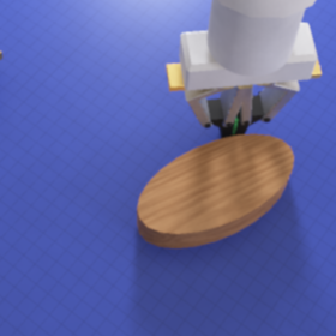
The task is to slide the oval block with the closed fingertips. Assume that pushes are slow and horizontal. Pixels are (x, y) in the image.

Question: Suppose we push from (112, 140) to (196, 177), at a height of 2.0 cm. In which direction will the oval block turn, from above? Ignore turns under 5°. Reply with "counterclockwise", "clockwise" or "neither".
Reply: neither
